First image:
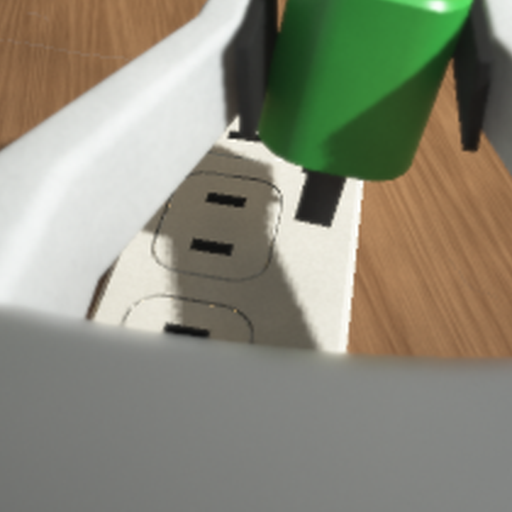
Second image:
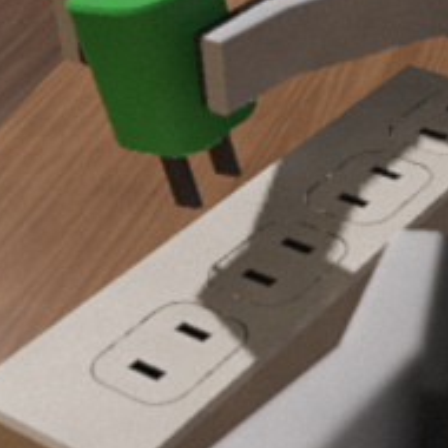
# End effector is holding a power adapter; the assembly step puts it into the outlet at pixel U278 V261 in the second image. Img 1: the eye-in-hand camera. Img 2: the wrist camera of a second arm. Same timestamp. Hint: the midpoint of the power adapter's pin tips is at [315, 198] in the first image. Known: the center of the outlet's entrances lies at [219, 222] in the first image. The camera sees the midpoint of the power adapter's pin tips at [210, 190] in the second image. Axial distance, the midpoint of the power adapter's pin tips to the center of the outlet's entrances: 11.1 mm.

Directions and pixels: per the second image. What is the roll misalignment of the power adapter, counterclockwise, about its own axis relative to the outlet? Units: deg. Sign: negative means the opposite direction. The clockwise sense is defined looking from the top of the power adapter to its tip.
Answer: +2
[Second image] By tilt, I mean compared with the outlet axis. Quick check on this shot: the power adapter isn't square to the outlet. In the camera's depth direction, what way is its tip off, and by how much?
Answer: Toward the camera, 4°
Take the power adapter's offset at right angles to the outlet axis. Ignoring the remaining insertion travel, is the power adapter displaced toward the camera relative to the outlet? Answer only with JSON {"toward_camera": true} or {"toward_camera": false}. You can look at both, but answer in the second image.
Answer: {"toward_camera": false}
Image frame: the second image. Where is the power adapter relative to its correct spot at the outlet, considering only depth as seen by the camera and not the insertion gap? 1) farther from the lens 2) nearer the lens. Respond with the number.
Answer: 1
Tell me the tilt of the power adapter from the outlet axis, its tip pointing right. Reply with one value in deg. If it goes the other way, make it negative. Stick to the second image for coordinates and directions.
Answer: +9
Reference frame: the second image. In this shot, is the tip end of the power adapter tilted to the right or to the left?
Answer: It's tilted to the right.
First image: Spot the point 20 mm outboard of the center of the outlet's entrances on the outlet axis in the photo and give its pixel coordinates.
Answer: [215, 143]
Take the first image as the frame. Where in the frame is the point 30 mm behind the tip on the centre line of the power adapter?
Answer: [357, 58]
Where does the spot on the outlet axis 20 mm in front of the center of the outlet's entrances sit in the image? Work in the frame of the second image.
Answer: [269, 181]
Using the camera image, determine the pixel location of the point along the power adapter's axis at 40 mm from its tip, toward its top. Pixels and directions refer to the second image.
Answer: [152, 18]
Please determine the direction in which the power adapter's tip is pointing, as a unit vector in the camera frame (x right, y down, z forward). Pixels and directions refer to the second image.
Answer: [0.16, 0.84, 0.52]
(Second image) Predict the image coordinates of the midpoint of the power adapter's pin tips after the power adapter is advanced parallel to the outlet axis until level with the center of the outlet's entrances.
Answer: [216, 233]
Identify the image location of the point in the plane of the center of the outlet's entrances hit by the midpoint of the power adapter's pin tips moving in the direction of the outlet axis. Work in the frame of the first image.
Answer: [312, 239]
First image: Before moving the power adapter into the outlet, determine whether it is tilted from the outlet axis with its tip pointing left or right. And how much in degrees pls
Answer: Left, 10°
